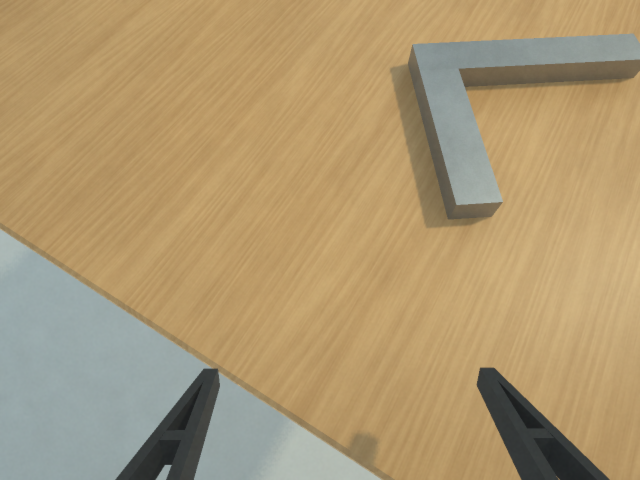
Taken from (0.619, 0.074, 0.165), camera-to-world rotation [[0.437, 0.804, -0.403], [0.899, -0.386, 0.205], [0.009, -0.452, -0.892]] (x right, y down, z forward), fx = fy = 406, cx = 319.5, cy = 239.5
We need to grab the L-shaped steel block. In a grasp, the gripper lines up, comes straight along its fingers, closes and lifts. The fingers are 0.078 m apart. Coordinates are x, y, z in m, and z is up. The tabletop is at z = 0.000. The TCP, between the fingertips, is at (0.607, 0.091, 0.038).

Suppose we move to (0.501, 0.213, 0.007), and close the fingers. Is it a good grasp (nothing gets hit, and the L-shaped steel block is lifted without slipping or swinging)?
Yes.
